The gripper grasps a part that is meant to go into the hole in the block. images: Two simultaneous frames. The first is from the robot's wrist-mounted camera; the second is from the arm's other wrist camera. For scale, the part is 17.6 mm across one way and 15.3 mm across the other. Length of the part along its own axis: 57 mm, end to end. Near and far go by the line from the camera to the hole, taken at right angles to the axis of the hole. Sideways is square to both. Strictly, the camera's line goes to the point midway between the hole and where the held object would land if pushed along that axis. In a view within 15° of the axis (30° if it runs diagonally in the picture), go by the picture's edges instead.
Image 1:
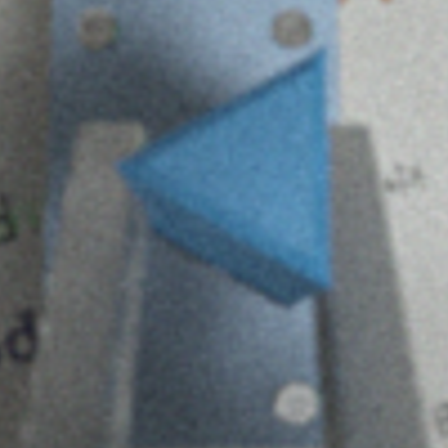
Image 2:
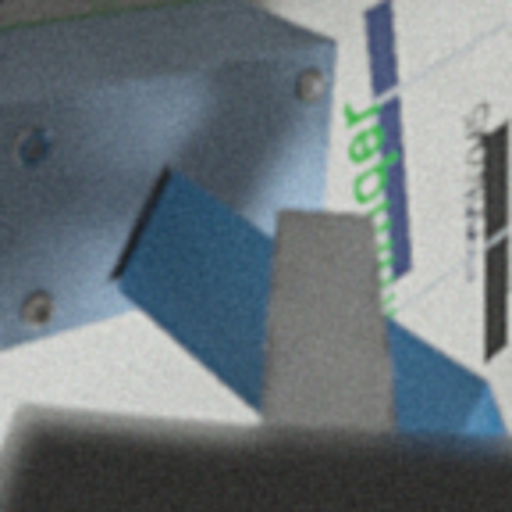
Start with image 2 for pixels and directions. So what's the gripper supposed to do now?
It's lined up and straight, so slide it straight in.
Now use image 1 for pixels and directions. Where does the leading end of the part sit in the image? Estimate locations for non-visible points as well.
(243, 230)
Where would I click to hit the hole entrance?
(243, 232)
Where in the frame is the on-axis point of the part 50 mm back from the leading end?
(255, 174)
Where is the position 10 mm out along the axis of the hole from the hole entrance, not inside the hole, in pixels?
(244, 223)
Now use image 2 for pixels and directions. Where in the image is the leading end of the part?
(168, 235)
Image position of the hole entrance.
(164, 232)
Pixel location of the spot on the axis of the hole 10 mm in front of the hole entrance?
(206, 264)
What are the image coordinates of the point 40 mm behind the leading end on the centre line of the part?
(370, 388)
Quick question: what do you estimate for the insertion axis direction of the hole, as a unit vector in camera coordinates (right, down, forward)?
[-0.64, -0.28, 0.72]
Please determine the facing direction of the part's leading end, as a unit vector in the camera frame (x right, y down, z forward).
[-0.63, -0.28, 0.72]
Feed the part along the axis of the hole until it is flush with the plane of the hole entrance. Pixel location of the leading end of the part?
(164, 232)
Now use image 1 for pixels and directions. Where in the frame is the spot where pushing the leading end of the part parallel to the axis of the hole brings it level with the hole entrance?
(243, 231)
